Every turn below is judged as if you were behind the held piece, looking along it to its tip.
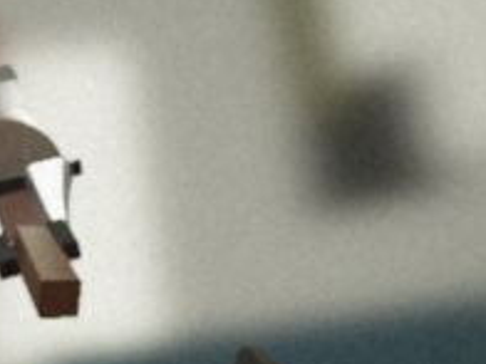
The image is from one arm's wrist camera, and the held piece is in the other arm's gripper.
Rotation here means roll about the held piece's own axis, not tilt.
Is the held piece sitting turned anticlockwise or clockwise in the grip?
anticlockwise
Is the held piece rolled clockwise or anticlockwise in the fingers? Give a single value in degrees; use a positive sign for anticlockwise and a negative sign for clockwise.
17
